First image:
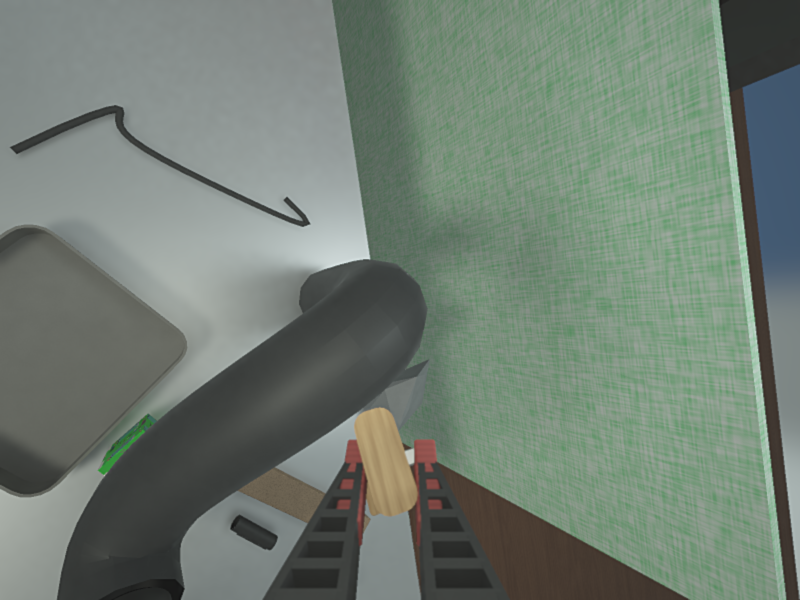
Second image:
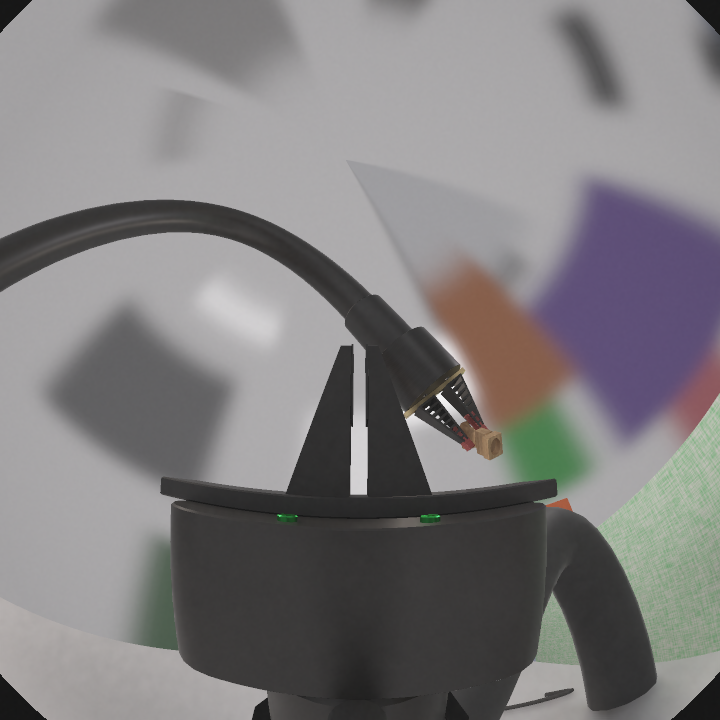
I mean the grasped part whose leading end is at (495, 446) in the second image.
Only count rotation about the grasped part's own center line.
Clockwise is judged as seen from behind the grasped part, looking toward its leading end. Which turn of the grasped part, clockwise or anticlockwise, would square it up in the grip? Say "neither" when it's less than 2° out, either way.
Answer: clockwise
